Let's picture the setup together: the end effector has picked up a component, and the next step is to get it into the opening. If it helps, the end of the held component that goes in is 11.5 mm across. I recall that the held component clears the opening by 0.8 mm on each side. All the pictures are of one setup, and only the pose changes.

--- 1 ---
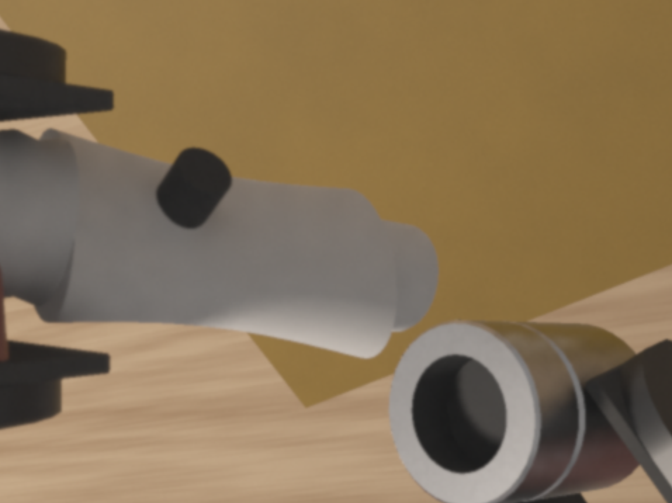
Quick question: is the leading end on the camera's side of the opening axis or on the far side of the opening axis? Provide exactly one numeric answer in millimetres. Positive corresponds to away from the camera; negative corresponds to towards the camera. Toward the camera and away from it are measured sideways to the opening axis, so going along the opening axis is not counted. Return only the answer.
0.0

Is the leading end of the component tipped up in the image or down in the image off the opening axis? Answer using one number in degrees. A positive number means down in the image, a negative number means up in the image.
5.3
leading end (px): (404, 278)
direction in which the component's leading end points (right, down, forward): [0.87, 0.14, 0.47]

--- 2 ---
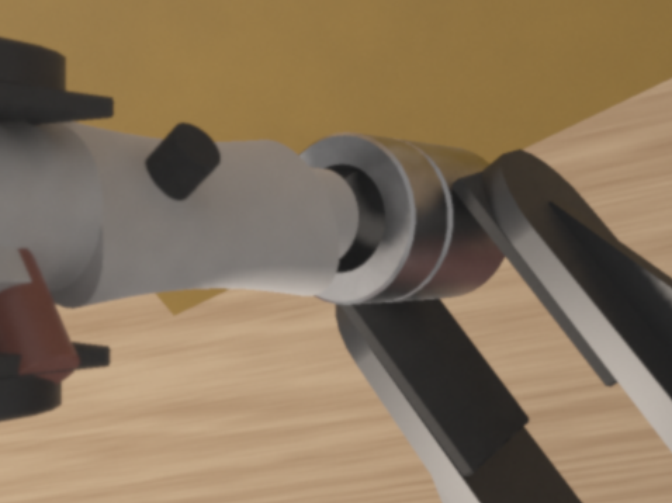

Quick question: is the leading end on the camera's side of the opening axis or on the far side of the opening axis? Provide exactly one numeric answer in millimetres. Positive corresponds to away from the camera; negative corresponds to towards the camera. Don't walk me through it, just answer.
0.0

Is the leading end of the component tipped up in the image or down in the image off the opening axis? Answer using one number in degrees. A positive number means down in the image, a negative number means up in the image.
0.0
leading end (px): (320, 217)
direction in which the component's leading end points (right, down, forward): [0.67, 0.00, 0.74]

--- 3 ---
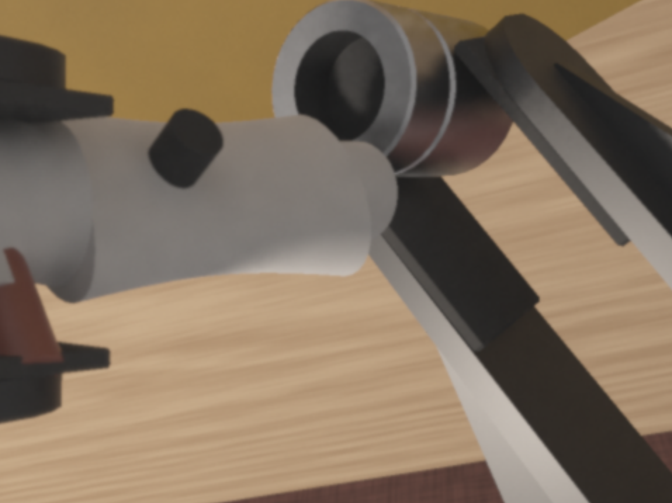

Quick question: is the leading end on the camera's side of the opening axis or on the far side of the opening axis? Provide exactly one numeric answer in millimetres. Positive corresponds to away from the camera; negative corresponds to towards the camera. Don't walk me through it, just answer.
-5.1

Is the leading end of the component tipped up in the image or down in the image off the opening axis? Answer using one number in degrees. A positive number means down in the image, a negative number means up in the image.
-0.8
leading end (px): (360, 192)
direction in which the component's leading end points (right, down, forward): [0.77, -0.06, 0.63]

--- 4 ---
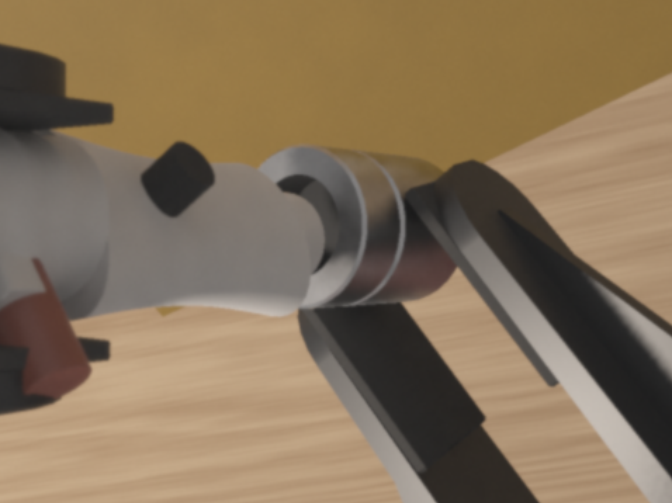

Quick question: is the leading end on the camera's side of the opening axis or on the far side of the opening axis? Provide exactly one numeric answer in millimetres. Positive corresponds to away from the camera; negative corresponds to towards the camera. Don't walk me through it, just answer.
-2.5

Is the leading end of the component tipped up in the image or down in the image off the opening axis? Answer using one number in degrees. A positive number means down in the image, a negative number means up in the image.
2.5
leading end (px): (285, 241)
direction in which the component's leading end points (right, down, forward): [0.58, 0.04, 0.82]

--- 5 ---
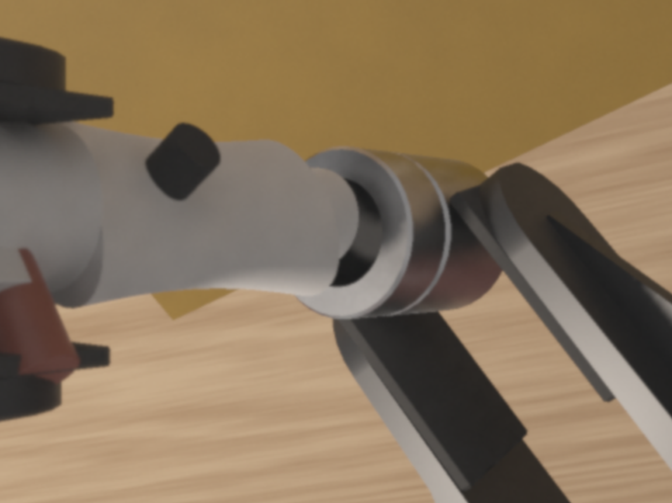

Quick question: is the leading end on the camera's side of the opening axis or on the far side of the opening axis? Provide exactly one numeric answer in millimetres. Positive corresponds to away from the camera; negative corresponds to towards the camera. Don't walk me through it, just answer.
0.1

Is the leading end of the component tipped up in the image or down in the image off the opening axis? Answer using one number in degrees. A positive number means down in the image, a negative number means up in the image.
0.0
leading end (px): (320, 217)
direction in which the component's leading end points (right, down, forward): [0.67, 0.00, 0.74]

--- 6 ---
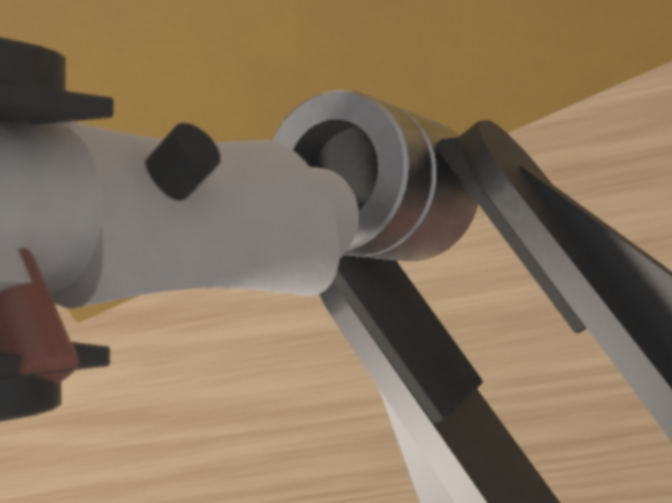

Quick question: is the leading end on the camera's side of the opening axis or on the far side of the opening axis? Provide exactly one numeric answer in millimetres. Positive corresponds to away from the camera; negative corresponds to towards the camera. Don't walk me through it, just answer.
-4.7

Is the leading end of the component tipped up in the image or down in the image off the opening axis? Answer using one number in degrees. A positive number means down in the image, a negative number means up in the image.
-4.6
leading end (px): (320, 217)
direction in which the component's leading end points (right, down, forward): [0.67, 0.00, 0.74]

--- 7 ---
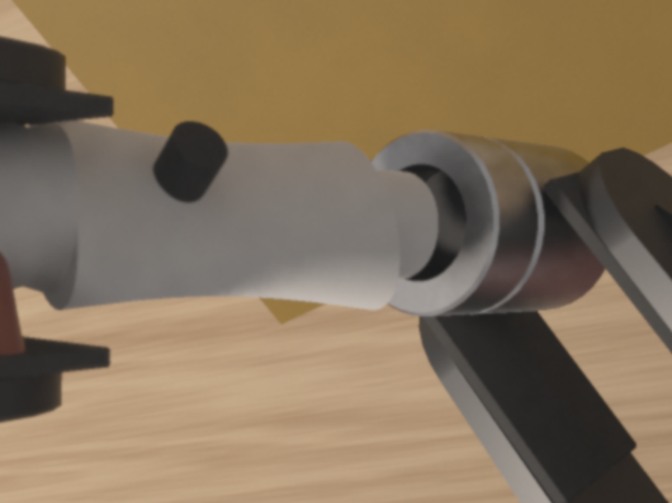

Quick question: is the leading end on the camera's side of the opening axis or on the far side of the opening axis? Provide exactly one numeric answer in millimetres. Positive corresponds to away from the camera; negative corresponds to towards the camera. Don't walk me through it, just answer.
-1.4

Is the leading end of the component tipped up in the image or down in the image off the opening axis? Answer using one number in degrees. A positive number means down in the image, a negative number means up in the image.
0.4
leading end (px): (404, 225)
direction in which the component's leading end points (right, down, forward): [0.87, 0.03, 0.49]

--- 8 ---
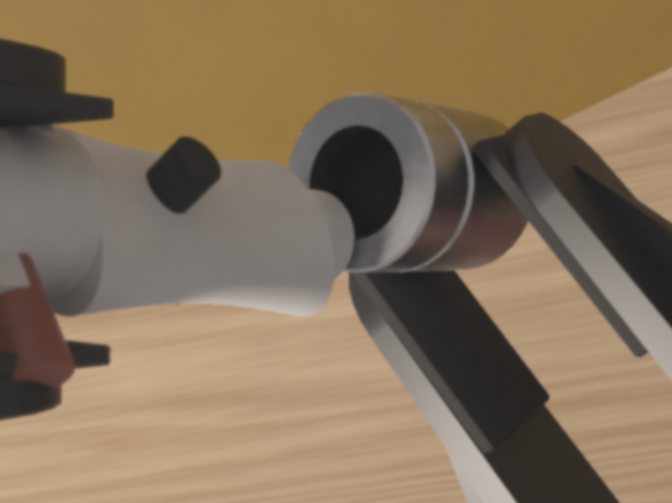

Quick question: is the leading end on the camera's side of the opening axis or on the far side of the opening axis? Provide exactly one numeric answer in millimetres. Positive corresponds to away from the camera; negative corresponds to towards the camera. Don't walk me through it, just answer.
4.9

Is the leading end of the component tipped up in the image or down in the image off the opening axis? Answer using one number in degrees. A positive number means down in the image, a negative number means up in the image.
2.7
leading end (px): (315, 239)
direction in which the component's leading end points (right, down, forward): [0.66, 0.04, 0.75]
